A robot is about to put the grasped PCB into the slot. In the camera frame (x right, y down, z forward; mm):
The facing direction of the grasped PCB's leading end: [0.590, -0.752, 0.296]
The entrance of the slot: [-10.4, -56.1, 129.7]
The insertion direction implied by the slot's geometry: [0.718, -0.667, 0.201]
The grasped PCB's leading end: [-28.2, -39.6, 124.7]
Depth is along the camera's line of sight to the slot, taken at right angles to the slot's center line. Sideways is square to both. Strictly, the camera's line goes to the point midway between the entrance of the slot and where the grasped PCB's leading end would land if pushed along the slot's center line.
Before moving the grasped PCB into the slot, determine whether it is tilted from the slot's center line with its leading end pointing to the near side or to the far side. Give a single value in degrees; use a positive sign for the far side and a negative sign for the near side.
+9
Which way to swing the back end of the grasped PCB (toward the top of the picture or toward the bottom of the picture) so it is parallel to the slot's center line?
Up
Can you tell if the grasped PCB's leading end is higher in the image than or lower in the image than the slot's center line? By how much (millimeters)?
0.0 mm
